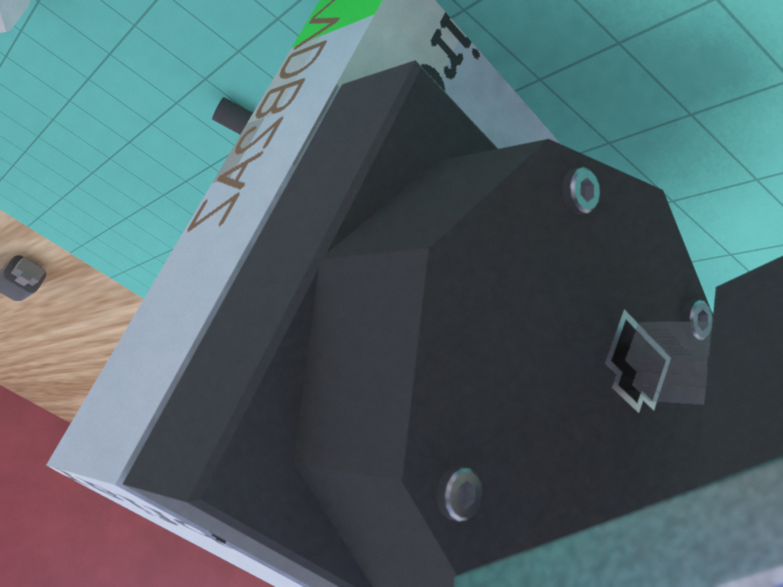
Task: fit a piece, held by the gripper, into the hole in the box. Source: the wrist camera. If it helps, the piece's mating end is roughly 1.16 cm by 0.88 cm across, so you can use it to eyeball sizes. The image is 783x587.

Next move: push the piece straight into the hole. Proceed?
Yes. It's lined up and straight, so guide it straight in.

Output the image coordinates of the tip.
[650, 361]

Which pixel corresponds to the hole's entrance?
[639, 360]

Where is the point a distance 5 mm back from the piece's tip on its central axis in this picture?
[679, 361]

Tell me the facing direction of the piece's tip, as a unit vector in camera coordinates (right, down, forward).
[-0.65, 0.03, 0.76]

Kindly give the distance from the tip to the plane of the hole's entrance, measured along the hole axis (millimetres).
2.0 mm

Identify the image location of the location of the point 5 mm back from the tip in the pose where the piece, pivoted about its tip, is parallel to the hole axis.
[679, 361]

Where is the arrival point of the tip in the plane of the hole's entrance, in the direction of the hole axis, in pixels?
[639, 360]
